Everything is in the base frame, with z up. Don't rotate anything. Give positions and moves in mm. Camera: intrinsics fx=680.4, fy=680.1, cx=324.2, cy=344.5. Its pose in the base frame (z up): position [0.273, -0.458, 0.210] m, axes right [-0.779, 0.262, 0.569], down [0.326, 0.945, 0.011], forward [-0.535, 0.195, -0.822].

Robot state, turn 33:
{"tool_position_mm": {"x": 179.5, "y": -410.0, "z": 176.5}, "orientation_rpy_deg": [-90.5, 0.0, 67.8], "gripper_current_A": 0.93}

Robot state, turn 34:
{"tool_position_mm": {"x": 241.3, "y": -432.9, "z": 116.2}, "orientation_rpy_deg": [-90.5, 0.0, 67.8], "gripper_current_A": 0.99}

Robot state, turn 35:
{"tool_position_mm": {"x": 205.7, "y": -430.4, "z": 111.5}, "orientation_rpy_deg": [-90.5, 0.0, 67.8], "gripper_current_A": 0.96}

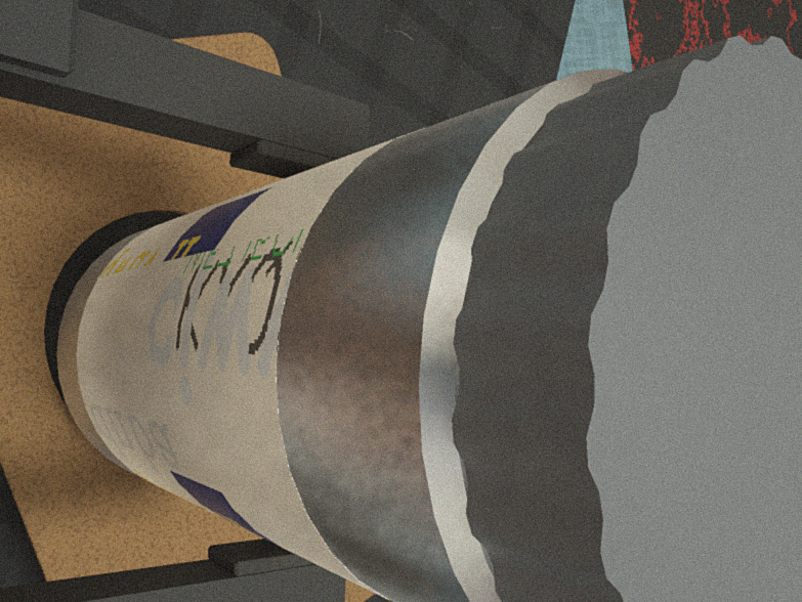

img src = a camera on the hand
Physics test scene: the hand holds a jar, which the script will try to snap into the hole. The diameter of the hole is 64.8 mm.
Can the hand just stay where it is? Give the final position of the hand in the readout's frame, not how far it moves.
{"x": 205.7, "y": -430.4, "z": 111.5}

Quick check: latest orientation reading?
[-90.5, 0.0, 67.8]

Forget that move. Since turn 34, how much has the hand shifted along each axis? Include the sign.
{"x": -35.6, "y": 2.5, "z": -4.7}

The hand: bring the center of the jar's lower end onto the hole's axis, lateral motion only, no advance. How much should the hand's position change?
{"x": -1.6, "y": -4.4, "z": 0.0}
